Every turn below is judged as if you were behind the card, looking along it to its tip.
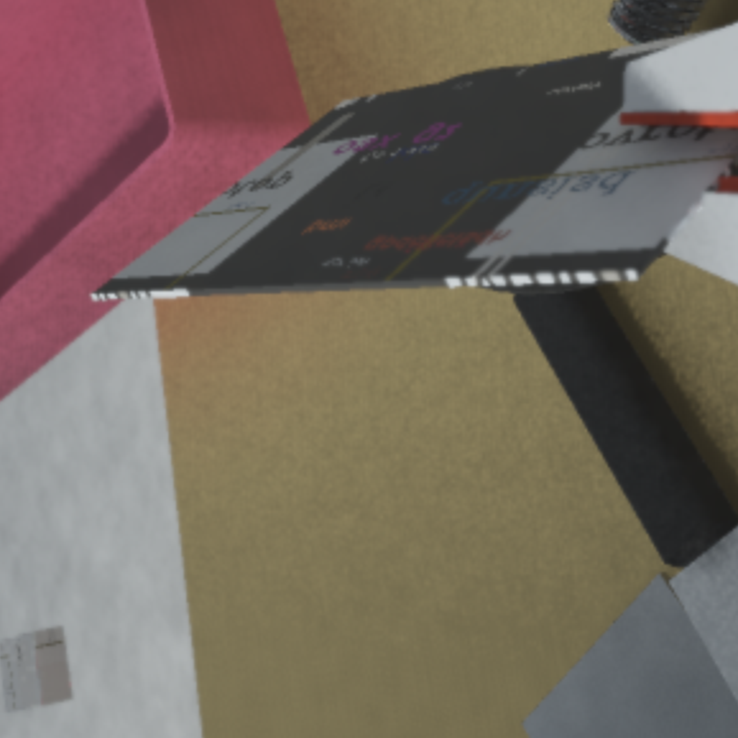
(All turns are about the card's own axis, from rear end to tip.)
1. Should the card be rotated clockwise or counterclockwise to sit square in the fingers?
Clockwise
